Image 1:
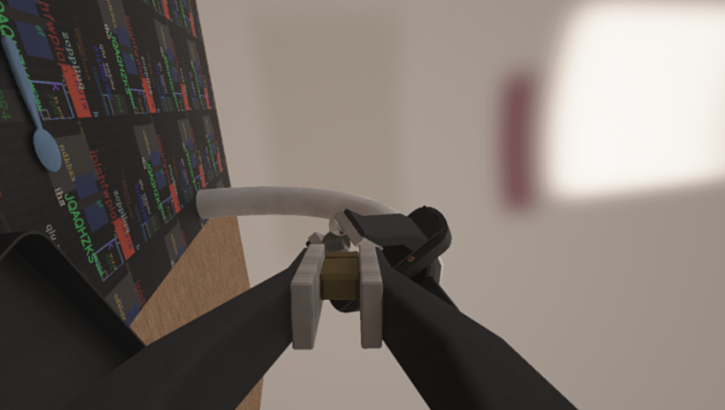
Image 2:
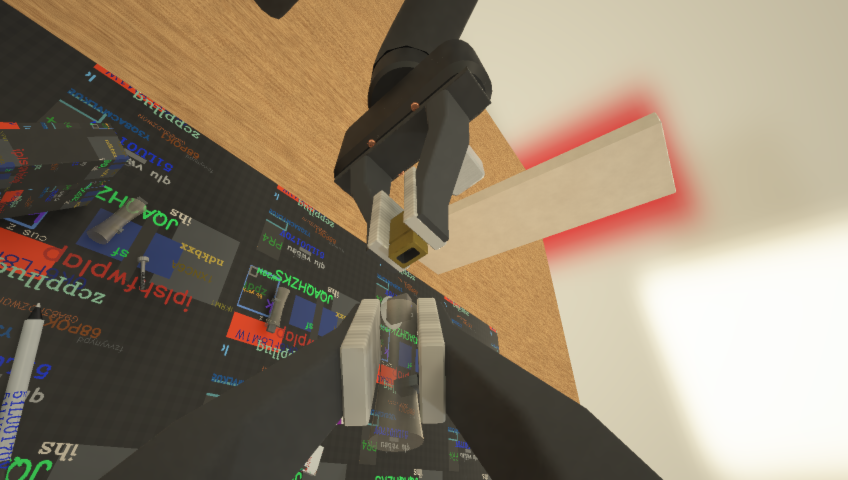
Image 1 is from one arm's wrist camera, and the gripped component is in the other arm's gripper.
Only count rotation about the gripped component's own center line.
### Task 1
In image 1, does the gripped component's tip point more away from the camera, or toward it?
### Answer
toward

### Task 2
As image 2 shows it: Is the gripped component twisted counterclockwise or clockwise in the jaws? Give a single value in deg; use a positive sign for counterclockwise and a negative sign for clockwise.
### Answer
+23

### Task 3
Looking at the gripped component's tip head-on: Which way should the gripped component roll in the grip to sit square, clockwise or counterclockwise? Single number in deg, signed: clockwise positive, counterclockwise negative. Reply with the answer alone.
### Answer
-23

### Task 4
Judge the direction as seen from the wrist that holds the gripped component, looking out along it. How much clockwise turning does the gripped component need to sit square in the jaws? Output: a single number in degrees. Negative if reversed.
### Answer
+23

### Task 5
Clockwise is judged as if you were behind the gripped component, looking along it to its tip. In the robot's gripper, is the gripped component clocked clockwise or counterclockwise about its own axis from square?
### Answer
counterclockwise
